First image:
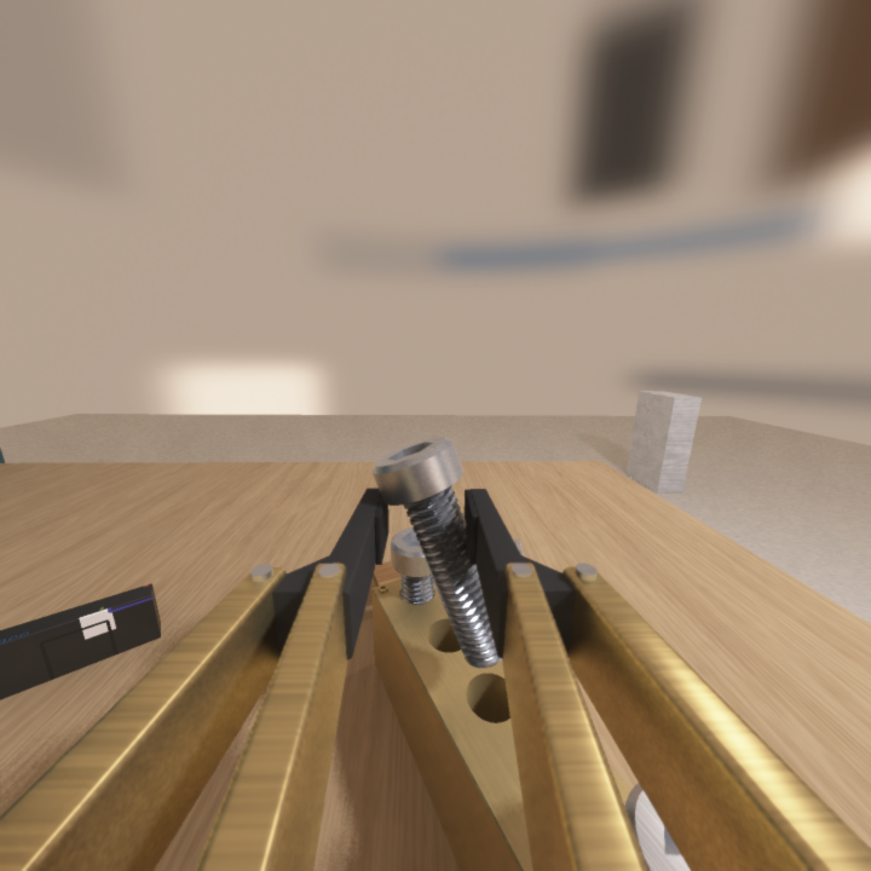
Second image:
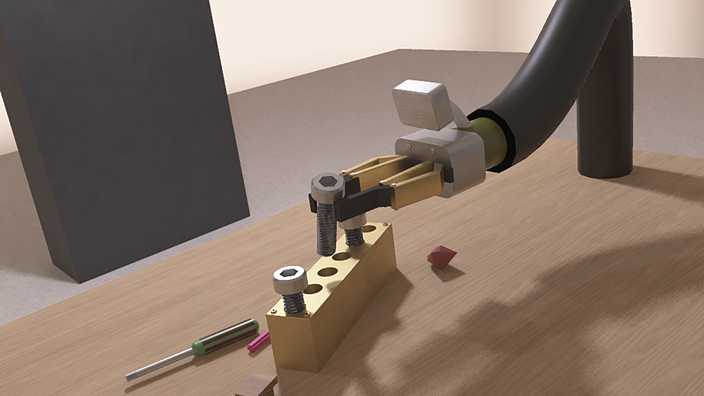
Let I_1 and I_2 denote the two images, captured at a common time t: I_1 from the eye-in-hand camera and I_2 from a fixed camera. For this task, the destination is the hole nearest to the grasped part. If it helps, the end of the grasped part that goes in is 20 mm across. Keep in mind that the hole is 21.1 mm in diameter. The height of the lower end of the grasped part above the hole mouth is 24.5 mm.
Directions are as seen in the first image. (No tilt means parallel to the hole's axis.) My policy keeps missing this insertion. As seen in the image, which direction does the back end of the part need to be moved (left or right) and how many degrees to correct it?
Right, 21 degrees
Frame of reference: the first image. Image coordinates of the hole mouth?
(491, 696)
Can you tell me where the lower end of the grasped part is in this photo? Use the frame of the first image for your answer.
(487, 648)
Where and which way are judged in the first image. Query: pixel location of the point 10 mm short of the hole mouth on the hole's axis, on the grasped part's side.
(492, 677)
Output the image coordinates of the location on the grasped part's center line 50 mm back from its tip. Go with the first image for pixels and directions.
(444, 538)
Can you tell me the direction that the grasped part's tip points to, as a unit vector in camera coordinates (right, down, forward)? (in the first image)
[0.35, 0.93, 0.16]
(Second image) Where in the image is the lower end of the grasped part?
(325, 250)
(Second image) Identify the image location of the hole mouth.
(327, 271)
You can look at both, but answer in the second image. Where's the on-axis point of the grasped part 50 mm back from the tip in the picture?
(327, 211)
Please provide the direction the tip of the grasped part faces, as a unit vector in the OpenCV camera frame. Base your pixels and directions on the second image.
[-0.05, 0.77, 0.63]
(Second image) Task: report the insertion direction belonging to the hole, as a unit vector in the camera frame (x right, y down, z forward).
[0.13, 0.93, 0.34]
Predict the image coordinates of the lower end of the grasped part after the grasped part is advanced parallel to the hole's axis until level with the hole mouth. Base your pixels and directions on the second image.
(329, 272)
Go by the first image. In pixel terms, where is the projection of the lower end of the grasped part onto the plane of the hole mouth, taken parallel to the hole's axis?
(484, 696)
